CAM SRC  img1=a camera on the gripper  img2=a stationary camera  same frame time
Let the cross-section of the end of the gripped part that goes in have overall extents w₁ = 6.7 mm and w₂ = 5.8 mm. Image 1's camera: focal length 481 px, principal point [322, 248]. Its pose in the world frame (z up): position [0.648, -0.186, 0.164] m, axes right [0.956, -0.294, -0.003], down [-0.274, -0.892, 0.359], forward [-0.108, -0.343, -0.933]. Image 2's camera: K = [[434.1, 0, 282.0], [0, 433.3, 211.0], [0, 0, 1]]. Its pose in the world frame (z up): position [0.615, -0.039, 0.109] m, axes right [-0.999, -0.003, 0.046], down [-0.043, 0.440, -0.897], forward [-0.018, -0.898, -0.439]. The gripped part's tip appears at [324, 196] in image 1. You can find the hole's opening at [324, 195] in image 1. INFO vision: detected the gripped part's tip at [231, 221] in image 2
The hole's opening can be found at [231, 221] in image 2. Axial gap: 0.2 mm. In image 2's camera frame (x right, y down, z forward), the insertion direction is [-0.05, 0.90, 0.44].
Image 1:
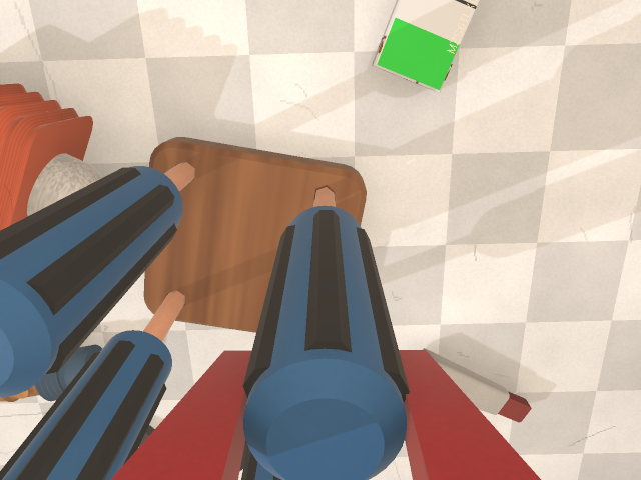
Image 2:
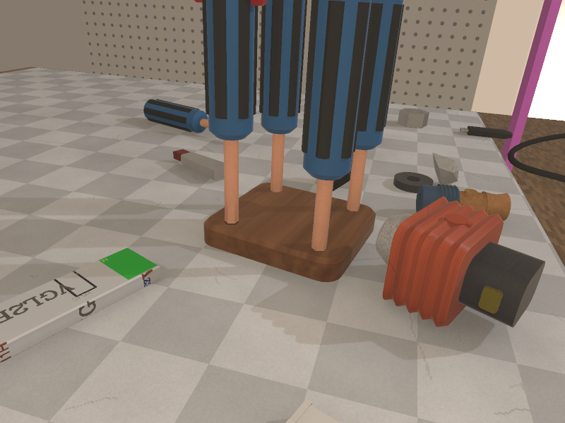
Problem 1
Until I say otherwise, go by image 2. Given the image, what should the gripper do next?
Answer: It's lined up and straight, so slide it straight in.
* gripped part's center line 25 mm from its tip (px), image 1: [324, 219]
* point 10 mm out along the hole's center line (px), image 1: [324, 204]
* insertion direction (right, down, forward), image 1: [0.00, -0.36, 0.93]
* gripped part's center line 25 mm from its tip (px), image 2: [231, 173]
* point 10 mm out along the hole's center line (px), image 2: [231, 203]
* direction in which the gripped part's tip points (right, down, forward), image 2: [-0.05, 0.90, 0.44]
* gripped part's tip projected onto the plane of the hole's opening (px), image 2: [231, 221]
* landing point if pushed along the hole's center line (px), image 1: [324, 196]
